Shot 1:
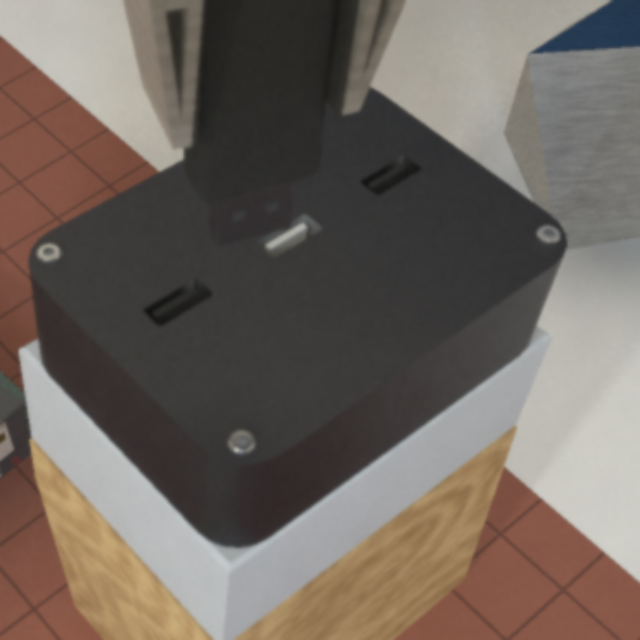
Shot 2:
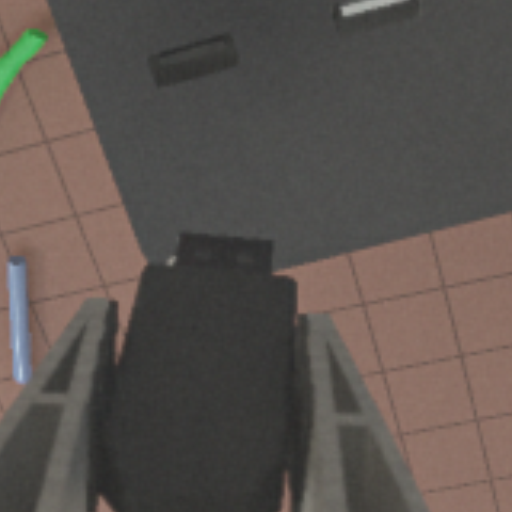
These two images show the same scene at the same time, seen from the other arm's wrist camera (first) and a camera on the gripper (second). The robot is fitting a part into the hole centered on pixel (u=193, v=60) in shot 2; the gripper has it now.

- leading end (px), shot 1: (249, 227)
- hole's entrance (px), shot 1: (178, 302)
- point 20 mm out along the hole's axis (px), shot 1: (180, 221)
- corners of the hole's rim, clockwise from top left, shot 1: (141, 310), (196, 277), (214, 294), (159, 327)
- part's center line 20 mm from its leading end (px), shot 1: (253, 128)
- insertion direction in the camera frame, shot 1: [-0.03, 0.59, 0.80]
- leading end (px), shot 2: (225, 250)
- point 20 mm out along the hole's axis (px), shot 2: (186, 110)
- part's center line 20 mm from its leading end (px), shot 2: (212, 334)
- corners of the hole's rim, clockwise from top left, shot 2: (145, 56), (230, 32), (241, 65), (157, 89)
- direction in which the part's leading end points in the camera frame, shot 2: [0.10, -0.54, 0.84]
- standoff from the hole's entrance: 30.5 mm
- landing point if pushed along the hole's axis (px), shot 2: (230, 156)
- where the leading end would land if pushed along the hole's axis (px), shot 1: (238, 353)
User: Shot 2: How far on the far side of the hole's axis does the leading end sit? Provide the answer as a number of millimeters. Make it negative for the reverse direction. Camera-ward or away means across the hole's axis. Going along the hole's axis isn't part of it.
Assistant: 14.5
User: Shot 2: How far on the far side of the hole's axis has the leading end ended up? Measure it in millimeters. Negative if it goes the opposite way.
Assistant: 14.5
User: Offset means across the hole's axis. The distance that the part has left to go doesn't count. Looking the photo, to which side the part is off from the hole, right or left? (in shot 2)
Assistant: Right
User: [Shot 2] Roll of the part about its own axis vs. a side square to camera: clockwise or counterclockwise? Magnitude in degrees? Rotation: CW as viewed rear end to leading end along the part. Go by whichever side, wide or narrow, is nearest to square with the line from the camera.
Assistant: 4.0 degrees counterclockwise
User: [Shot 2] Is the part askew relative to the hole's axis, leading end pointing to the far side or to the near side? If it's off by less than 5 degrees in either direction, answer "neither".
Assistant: neither
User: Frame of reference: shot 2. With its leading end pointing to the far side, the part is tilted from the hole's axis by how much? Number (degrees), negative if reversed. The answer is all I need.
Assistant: -1.6
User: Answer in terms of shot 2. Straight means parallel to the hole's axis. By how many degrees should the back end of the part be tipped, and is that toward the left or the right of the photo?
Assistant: 2.8°, toward the right.
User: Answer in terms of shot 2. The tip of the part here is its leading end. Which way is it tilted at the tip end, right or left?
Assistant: right
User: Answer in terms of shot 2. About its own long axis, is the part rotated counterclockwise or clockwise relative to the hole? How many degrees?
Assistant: 20.8 degrees clockwise
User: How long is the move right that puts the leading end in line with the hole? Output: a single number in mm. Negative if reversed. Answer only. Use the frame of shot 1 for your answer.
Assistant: -11.1
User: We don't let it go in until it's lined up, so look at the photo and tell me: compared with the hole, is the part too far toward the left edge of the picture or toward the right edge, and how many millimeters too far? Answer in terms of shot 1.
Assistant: Toward the right edge, 11.1 mm
